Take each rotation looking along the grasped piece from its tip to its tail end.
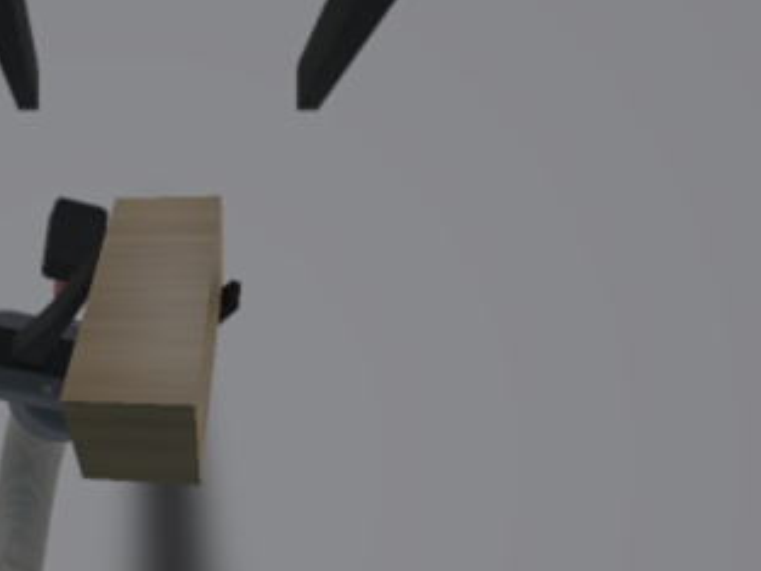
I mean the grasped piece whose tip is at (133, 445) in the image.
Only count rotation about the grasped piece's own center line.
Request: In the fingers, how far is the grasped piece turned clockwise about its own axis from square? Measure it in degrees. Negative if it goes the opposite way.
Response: -24.9
